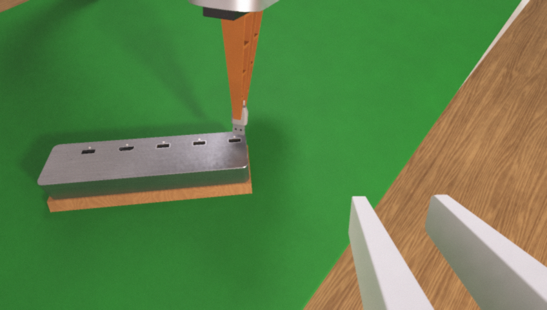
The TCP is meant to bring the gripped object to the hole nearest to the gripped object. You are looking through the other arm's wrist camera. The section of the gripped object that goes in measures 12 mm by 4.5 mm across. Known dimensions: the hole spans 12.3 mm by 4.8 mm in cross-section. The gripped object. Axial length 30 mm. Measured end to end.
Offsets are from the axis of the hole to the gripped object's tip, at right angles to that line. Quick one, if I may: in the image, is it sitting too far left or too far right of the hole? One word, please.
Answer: right

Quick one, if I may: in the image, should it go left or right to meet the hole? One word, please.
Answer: left

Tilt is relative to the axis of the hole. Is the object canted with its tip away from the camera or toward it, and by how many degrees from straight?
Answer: Tip toward the camera, 15°

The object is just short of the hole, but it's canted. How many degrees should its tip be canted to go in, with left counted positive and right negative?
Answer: -7°

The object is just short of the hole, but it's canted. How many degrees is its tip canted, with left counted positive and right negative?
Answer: +7°
